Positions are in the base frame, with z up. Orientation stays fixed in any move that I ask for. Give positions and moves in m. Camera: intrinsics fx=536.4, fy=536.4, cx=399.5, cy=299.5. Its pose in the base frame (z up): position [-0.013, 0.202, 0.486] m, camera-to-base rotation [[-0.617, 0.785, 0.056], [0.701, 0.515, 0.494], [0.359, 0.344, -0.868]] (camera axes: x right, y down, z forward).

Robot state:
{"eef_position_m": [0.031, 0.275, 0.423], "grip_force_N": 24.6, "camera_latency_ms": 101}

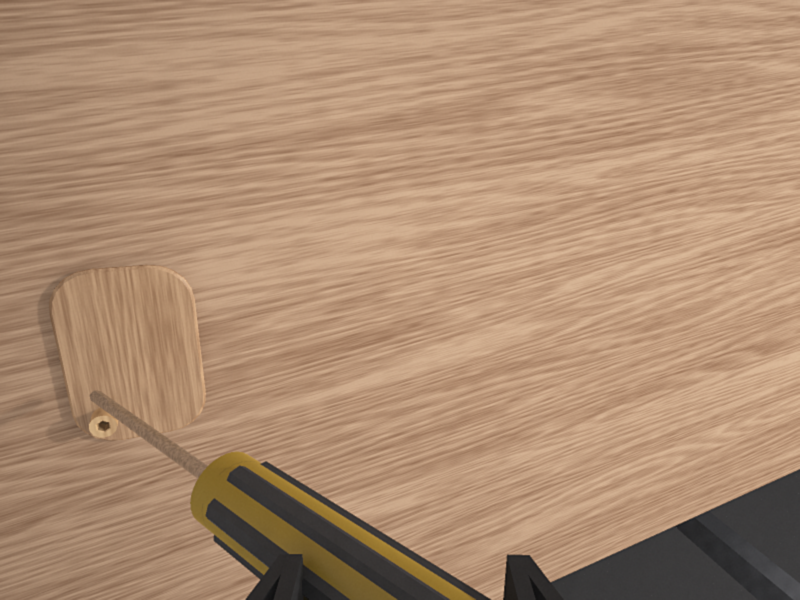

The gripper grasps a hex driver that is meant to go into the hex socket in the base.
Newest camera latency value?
101 ms

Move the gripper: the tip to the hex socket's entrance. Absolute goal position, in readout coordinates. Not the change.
[0.041, 0.283, 0.420]

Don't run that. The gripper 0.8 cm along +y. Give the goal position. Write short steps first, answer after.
Now at [0.031, 0.275, 0.423]
Move by [0.000, 0.008, 0.000]
x: 0.031 + 0.000 = 0.031
y: 0.275 + 0.008 = 0.283
z: 0.423 + 0.000 = 0.423
Answer: [0.031, 0.283, 0.423]
